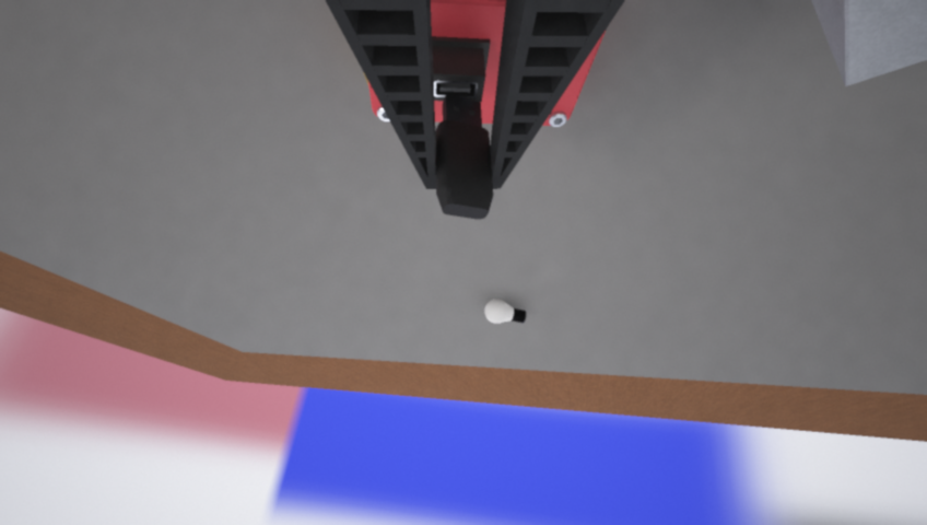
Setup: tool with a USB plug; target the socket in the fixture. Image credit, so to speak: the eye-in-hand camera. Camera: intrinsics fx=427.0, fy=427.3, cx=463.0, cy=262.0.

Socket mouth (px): [455, 89]
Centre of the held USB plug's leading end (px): [461, 102]
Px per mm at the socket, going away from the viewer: 2.5
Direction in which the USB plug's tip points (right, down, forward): [-0.03, -0.91, 0.42]
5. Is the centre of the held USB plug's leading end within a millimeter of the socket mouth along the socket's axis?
Yes
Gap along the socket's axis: 0.0002 m
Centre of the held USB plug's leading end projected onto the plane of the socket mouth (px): [461, 102]
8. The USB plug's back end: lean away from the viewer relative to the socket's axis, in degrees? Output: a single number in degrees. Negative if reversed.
1
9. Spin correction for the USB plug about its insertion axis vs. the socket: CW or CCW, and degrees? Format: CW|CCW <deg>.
CCW 14
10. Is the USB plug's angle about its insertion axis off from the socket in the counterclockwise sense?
No.
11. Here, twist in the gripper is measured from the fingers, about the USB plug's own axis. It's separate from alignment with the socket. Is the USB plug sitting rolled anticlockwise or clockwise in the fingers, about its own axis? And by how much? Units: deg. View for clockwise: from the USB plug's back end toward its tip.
17° clockwise
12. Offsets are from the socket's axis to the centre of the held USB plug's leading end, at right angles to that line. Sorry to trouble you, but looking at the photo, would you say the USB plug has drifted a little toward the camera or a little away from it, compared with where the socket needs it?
away
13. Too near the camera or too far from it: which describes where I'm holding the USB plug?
Too far from it.
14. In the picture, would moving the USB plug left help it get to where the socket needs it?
Yes
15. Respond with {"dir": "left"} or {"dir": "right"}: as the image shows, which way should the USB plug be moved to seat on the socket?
{"dir": "left"}
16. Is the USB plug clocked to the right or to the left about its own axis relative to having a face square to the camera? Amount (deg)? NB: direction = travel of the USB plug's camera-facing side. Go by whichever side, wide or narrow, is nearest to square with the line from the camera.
21° right
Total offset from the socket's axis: 0.0056 m
